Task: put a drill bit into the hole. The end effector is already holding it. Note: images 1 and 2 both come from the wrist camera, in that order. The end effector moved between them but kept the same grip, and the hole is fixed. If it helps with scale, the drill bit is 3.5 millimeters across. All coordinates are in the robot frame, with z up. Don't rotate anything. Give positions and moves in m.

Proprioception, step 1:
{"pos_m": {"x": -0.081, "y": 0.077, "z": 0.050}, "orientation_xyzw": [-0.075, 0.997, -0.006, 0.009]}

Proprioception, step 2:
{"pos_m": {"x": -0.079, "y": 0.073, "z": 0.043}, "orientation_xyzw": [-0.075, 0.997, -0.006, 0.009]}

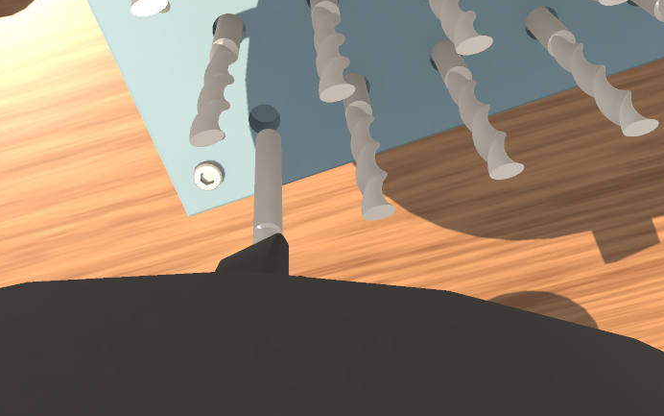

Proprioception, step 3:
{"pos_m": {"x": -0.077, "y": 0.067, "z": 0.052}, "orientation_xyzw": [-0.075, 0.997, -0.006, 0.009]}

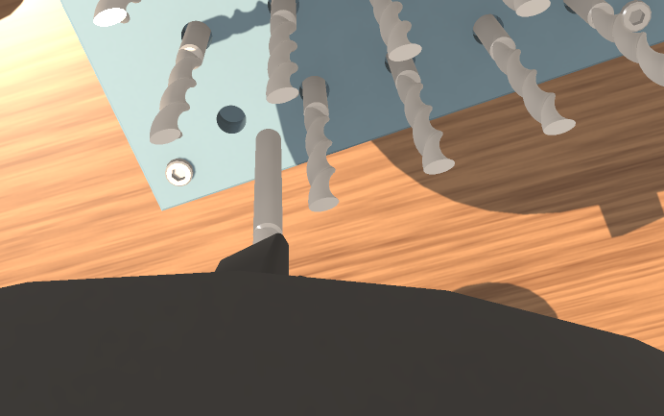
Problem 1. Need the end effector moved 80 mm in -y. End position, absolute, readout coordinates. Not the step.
{"x": -0.077, "y": -0.013, "z": 0.052}
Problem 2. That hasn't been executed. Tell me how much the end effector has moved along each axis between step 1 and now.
{"x": 0.004, "y": -0.010, "z": 0.002}
